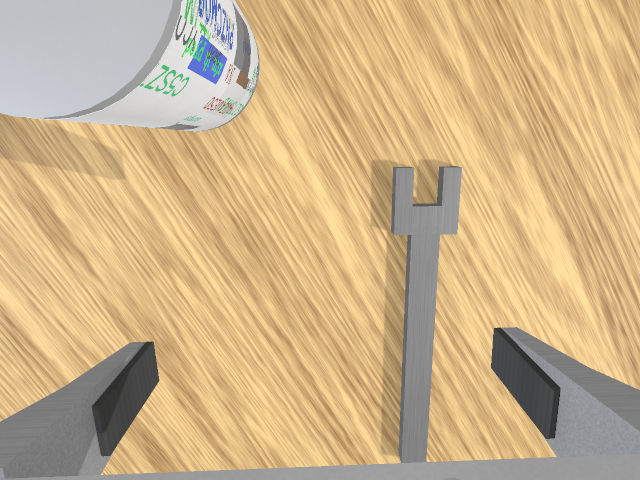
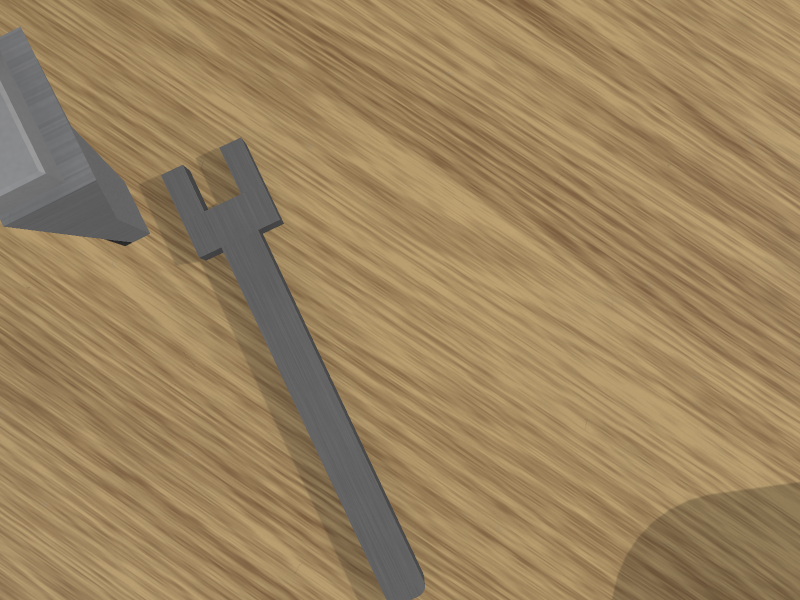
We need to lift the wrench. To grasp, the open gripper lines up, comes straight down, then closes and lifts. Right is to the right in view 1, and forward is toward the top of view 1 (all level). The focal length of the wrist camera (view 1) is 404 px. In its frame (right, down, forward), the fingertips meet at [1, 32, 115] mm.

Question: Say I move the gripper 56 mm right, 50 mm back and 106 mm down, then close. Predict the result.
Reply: It's held firmly, and lifts cleanly.

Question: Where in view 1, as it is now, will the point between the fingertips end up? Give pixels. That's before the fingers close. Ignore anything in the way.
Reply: [419, 337]

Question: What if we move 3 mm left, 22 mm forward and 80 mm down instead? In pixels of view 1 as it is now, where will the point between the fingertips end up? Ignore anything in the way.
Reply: [315, 223]

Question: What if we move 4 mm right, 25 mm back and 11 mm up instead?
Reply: [337, 457]

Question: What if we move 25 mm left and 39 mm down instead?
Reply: [254, 301]

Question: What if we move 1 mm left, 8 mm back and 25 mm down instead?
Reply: [319, 338]

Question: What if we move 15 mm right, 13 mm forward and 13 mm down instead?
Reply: [372, 294]

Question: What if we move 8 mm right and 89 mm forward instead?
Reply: [361, 7]

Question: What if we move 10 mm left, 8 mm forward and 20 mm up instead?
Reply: [284, 366]

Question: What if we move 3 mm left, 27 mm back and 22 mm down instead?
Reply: [315, 391]
